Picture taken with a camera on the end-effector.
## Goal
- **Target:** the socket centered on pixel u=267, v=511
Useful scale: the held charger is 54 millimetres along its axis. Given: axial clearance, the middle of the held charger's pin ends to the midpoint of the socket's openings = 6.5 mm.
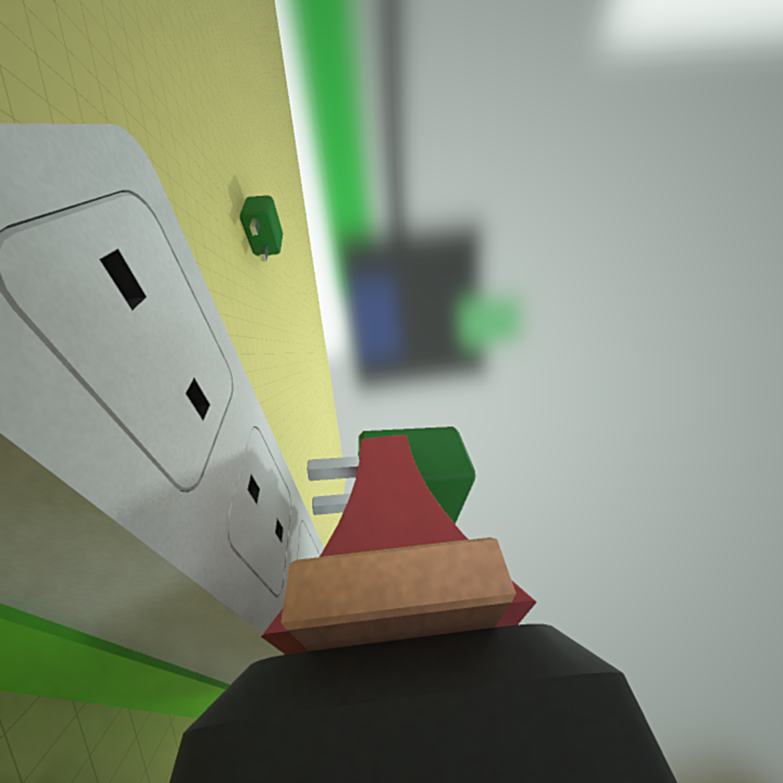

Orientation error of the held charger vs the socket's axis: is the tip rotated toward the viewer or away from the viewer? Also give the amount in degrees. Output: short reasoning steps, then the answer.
If it were straight, the held charger would be seen about 78° from end-on
It's seen about 85° from end-on
Its tail end leans 85 - 78 = 7° away from the viewer, so its tip points toward the viewer
Answer: 7° toward
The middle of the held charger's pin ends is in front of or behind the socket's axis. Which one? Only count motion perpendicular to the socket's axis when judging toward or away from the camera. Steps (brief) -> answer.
Tip at [310, 489], socket at [267, 511]
Gap along the axis ≈ 6.5 mm
Pushed straight in, it lands at [291, 492]
Its miss has a component of 24.3 px away from the viewer
Scale that way ≈ 0.99 px/mm
Offset = 24.3 / 0.99 = 24.5 mm
Answer: behind
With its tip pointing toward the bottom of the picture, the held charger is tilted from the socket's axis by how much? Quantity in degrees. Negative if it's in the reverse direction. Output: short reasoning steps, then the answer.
Tip at [310, 489]
50 mm back along its center line: [446, 478]
If it were straight, that would be at [449, 467]
The difference has a component of 10.1 px toward the bottom of the picture
At about 2.81 px/mm, that's 10.1 / 2.81 = 3.6 mm
Its tail end leans asin(3.6 / 50) = 4° that way, so its tip points toward the top of the picture
Answer: -4
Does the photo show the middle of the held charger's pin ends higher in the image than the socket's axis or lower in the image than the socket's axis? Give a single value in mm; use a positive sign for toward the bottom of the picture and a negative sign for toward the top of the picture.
-4.5
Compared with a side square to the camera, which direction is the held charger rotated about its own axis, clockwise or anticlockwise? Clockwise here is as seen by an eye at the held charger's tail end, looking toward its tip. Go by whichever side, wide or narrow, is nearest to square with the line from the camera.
clockwise
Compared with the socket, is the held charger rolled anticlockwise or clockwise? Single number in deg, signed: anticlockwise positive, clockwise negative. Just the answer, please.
0
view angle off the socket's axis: 71°
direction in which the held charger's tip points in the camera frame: [-0.98, 0.03, -0.17]
